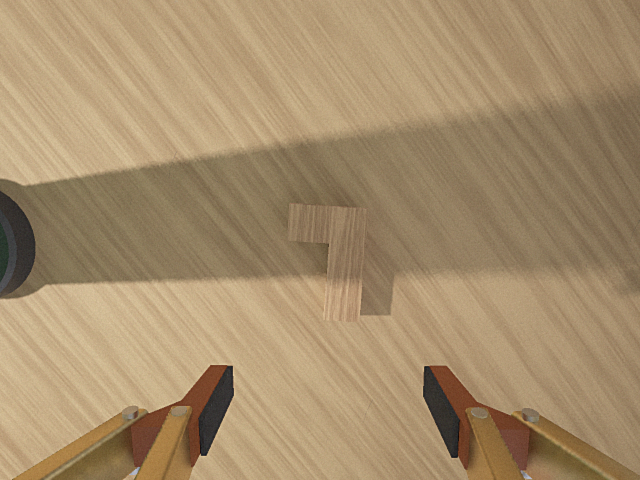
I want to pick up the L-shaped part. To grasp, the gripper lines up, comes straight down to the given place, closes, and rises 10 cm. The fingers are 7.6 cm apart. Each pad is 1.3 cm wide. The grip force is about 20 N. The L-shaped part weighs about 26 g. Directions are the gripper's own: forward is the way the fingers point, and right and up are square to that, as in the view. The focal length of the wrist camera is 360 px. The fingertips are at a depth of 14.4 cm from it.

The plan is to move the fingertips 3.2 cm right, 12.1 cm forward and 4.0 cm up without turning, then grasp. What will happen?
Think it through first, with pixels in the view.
Open fingertips: [319, 240] and [426, 239]
Their height above the table: 1.0 cm
Way in: a finger hits the L-shaped part at [318, 232].
Answer: A finger hits the L-shaped part on the way in.

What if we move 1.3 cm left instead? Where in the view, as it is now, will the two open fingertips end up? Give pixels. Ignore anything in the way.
[201, 380] and [389, 380]

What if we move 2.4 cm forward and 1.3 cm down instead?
[247, 378] and [408, 378]

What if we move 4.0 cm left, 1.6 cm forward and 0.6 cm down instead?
[155, 372] and [323, 373]

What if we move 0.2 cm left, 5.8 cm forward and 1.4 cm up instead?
[255, 302] and [392, 302]
